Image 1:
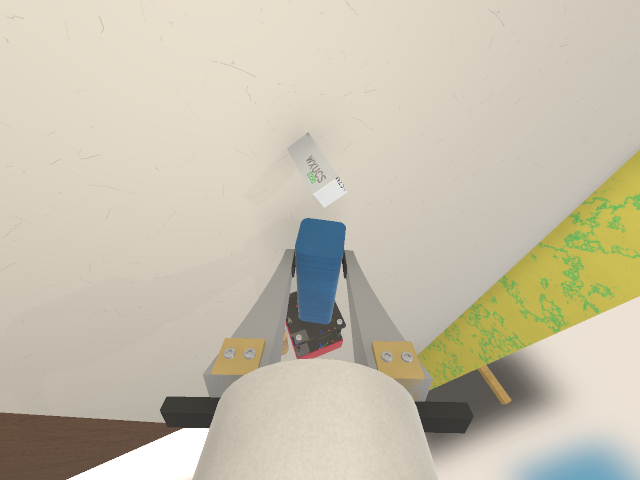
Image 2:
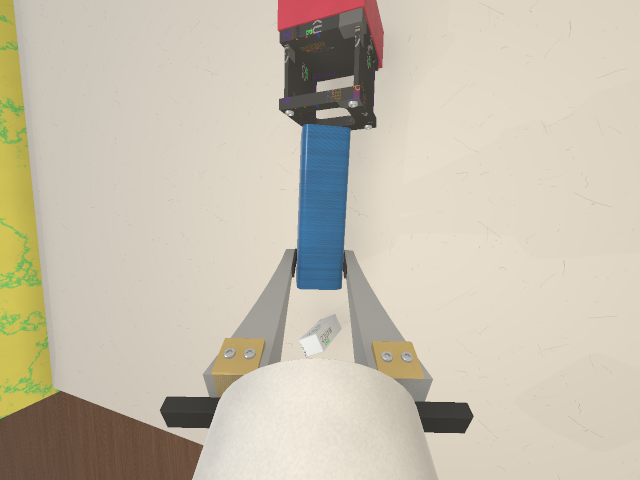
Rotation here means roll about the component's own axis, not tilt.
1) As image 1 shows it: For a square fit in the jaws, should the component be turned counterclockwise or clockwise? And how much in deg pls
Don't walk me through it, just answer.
7° counterclockwise
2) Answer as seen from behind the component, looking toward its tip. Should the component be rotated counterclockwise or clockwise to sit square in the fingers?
counterclockwise
